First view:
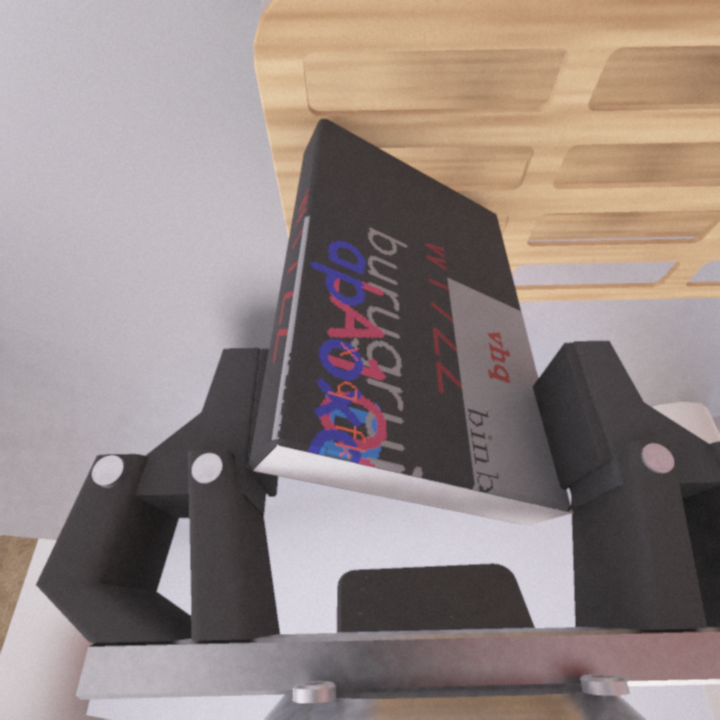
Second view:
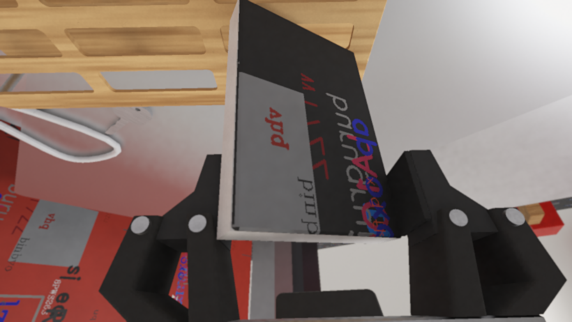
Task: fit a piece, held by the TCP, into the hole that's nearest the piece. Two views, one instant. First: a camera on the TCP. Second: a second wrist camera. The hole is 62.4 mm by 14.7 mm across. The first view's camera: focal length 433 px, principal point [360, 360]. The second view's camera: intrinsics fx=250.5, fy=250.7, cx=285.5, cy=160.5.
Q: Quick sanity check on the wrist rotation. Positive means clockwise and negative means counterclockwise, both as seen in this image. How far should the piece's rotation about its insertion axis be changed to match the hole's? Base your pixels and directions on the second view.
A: -29°
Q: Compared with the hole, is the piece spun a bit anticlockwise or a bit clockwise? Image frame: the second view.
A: clockwise
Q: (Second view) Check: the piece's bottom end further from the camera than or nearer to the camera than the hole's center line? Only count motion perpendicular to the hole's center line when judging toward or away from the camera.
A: Nearer
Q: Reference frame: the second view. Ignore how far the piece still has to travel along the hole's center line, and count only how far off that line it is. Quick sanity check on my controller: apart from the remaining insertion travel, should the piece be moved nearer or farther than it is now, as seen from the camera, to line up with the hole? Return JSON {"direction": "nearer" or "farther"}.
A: {"direction": "farther"}
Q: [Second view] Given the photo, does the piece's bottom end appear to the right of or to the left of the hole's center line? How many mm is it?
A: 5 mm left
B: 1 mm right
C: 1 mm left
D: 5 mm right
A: D
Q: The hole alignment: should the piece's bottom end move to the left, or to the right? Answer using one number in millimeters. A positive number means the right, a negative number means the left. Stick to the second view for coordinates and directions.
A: -5
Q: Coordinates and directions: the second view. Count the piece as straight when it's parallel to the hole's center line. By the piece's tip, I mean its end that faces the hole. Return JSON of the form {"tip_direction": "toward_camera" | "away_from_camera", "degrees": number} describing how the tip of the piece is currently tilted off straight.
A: {"tip_direction": "toward_camera", "degrees": 5}
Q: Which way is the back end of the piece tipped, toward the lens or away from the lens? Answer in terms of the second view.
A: Away from the lens
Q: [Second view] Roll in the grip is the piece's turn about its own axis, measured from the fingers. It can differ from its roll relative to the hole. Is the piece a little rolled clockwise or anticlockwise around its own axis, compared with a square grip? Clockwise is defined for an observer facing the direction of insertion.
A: Clockwise
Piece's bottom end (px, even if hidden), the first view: [406, 187]
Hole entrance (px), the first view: [421, 170]
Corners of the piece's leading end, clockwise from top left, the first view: [321, 117], [497, 215], [472, 241], [303, 154]
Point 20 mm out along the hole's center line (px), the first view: [428, 218]
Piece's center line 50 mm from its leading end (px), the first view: [414, 317]
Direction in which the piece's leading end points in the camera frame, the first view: [0.02, -0.82, 0.57]
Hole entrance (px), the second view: [287, 39]
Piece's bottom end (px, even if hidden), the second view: [297, 38]
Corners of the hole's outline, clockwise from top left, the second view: [218, 25], [355, 23], [348, 51], [225, 54]
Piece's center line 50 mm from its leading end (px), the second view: [308, 128]
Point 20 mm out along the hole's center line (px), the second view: [288, 66]
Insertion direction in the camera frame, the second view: [-0.02, -0.86, 0.52]
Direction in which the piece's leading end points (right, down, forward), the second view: [-0.06, -0.89, 0.45]
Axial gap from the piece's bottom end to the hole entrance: 4 mm
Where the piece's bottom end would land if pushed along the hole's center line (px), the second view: [296, 34]
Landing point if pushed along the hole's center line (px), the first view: [405, 178]
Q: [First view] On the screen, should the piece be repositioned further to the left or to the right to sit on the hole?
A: It should be repositioned further to the right.
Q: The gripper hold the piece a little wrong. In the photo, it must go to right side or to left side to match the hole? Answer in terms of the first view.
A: Right side
